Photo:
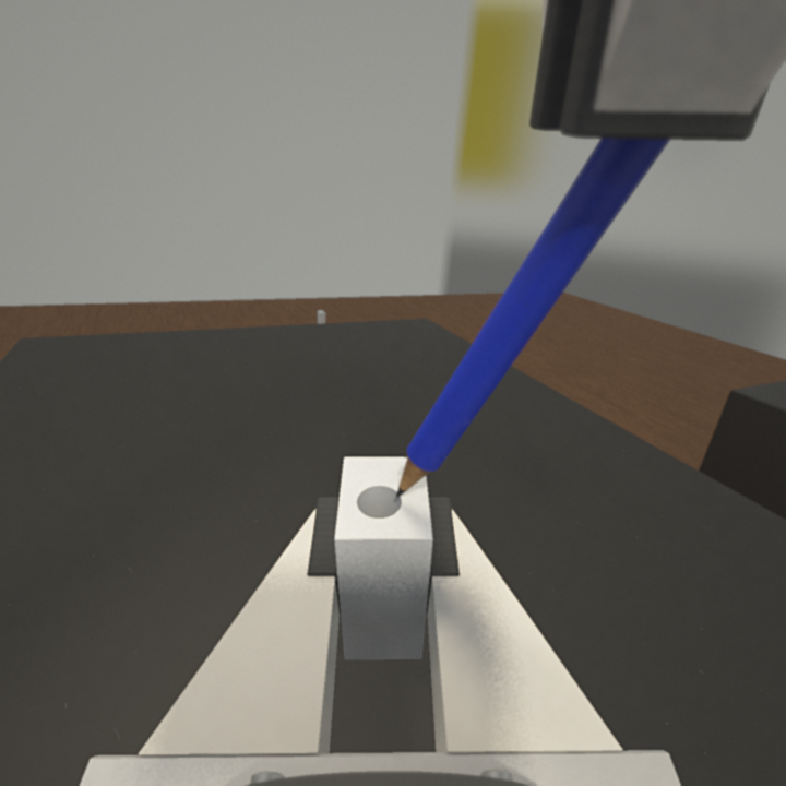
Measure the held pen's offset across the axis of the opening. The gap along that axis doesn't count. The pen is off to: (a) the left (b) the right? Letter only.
b
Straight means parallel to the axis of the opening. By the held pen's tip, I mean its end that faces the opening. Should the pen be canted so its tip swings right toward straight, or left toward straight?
Right
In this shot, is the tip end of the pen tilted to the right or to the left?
It's tilted to the left.
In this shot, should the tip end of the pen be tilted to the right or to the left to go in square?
It should be tilted to the right.
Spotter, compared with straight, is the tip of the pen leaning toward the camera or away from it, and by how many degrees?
Away from the camera, 4.2°
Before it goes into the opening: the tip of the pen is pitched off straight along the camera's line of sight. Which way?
Away from the lens
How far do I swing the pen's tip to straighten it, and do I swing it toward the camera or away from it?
4.2°, toward the camera
